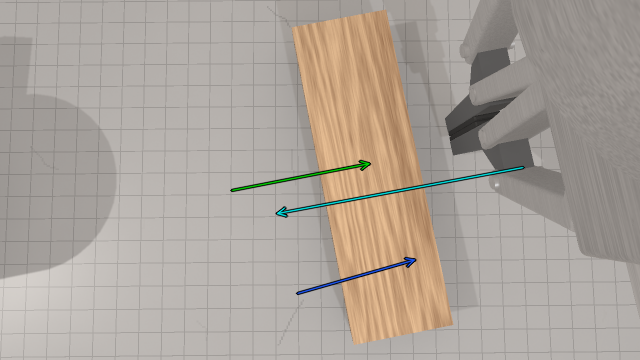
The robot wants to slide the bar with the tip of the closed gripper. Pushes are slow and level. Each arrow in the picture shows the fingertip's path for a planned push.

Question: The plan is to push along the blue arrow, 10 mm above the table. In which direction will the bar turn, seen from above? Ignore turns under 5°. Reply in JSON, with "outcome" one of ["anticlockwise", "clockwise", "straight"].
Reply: {"outcome": "anticlockwise"}
